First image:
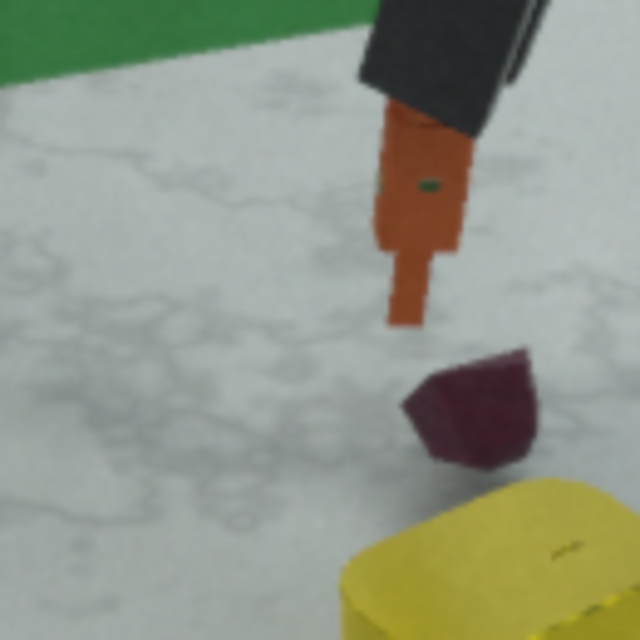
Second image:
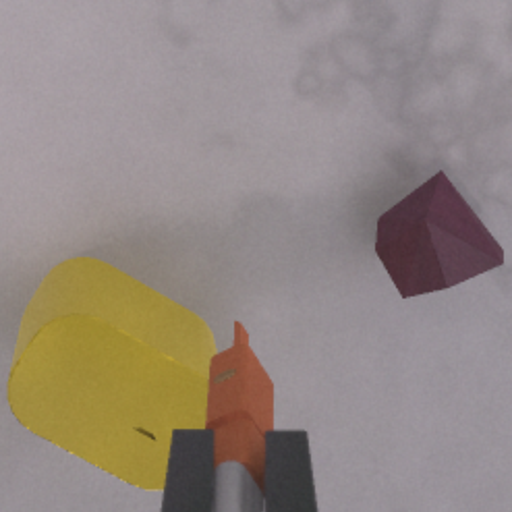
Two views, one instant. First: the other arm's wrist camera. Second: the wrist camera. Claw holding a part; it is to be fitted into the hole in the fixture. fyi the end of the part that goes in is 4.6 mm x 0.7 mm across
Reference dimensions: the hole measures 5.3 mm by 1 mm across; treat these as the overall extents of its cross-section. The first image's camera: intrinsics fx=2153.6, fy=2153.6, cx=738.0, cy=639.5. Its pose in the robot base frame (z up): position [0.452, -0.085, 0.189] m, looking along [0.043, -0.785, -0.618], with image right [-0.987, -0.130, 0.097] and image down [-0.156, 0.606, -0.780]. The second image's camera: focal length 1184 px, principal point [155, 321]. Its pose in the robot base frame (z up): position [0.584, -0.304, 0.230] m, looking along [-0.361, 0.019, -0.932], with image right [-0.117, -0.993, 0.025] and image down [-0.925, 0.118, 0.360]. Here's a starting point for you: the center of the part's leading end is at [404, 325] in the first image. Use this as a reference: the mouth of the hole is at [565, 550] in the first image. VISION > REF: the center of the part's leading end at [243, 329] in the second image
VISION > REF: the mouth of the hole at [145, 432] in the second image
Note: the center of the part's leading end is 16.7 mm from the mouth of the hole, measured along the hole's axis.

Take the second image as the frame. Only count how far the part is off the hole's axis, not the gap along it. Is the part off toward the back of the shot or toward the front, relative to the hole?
Toward the front
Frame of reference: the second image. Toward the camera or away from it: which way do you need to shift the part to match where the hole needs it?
Away
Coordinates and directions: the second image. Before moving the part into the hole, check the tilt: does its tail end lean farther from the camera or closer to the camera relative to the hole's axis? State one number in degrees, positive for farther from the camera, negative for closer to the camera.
8
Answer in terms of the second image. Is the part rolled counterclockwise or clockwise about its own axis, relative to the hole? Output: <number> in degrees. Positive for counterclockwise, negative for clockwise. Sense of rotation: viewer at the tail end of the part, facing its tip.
-27
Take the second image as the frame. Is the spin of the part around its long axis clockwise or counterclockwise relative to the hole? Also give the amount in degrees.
clockwise, 27°
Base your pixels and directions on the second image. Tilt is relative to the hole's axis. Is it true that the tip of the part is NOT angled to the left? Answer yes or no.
yes
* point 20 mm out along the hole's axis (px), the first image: [573, 412]
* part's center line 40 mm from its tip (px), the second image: [238, 477]
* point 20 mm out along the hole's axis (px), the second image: [147, 485]
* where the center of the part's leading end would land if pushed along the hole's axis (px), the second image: [234, 295]
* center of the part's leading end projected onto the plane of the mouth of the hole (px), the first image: [403, 437]
